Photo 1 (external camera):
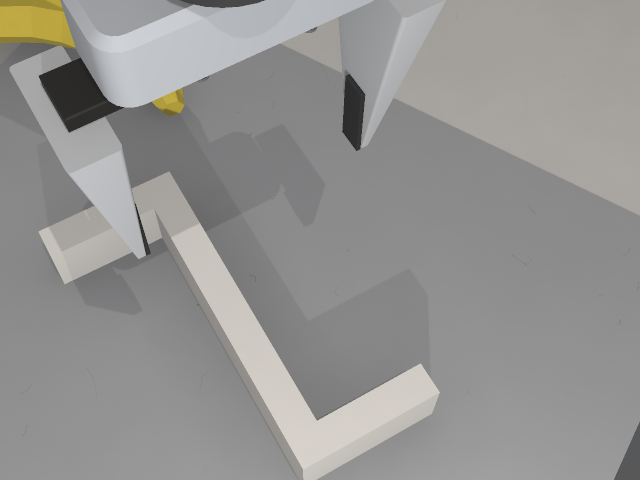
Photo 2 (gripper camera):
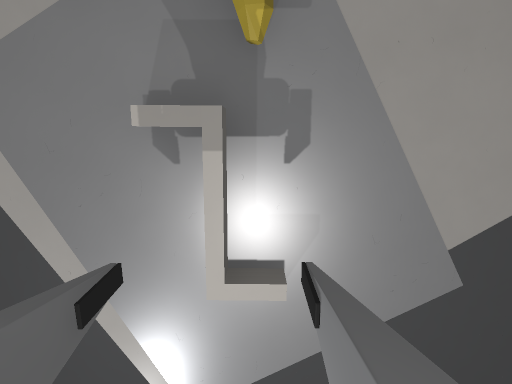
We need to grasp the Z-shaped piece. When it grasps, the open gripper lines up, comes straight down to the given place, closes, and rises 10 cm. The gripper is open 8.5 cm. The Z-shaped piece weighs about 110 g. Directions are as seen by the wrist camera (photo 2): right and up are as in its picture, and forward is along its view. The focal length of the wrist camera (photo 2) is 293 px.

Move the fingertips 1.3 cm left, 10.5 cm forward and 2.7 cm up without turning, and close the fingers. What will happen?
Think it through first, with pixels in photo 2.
Open fingertips: [164, 206] and [265, 205]
Their height above the table: 1.8 cm
Way in: clear.
The fingers overlap it by 1.1 cm from their tips.
Width at the pads: 1.5 cm
Once gripped, the pads press on it head-on.
Weight: about 110 g
Center of mass: [216, 205], 0.1 cm horizontally from the middle of where it's gripped
The pads can hold that.
Answer: It's held firmly, and lifts cleanly.
